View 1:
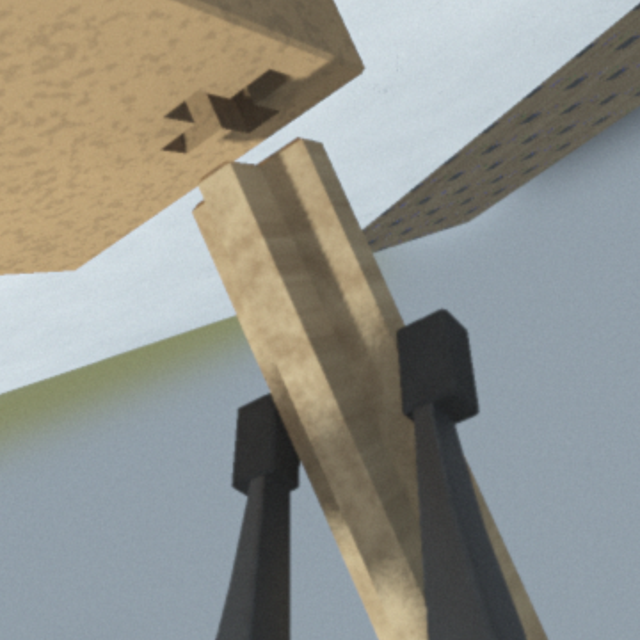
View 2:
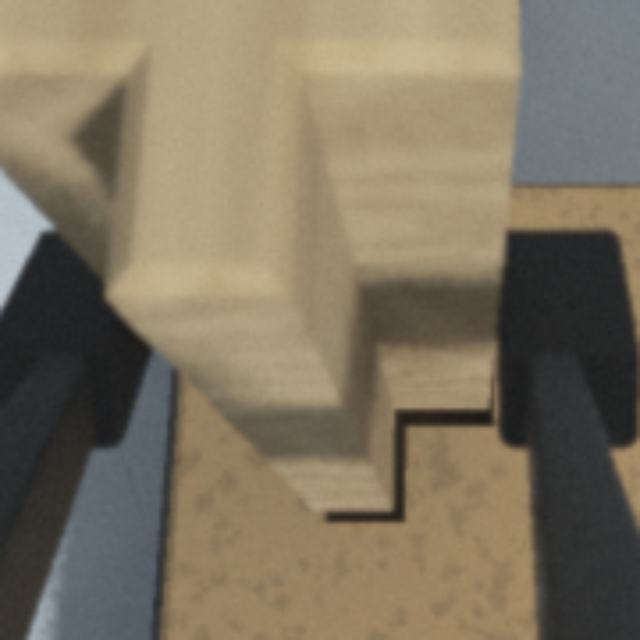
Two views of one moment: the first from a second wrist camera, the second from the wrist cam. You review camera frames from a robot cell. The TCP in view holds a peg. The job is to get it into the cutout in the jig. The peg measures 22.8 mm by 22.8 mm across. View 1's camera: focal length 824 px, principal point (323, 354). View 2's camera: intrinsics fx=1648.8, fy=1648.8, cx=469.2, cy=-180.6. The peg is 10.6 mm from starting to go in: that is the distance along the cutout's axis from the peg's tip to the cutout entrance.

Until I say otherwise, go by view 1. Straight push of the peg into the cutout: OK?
Yes. It's lined up and straight, so guide it straight in.
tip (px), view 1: (253, 172)
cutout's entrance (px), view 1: (225, 114)
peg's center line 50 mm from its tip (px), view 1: (383, 465)
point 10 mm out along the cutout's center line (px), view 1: (250, 170)
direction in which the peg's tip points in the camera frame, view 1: [-0.41, -0.91, 0.08]
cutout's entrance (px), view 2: (368, 386)
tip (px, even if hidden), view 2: (358, 370)
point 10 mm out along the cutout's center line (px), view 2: (362, 369)
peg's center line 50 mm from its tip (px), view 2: (310, 240)
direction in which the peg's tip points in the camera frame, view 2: [0.00, 0.46, 0.89]
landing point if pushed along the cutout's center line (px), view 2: (365, 388)
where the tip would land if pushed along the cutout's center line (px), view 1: (226, 112)
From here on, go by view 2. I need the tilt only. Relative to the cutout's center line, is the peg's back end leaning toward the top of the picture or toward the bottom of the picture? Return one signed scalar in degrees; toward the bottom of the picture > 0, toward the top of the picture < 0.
0
